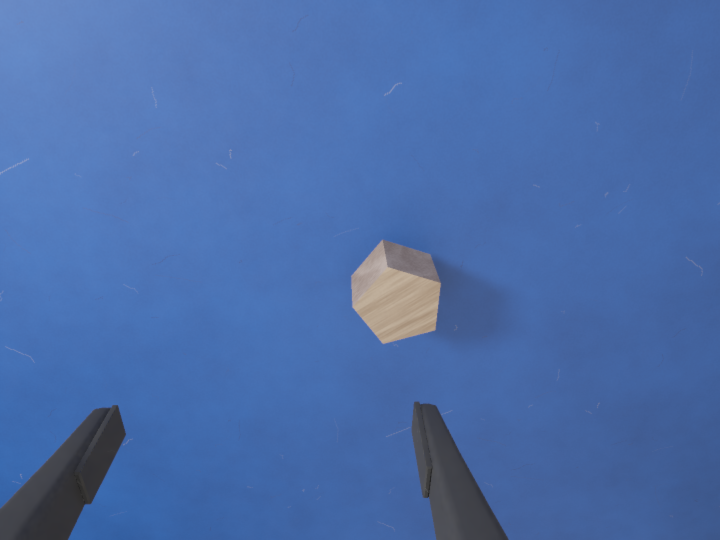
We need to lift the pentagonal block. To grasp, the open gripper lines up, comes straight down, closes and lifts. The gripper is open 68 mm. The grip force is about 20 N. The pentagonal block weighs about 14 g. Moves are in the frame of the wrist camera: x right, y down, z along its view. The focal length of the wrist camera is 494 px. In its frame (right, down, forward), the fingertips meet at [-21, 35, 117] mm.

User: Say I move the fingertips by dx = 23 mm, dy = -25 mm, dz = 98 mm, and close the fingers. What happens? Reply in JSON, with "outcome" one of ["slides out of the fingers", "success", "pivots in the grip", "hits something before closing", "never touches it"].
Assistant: {"outcome": "success"}
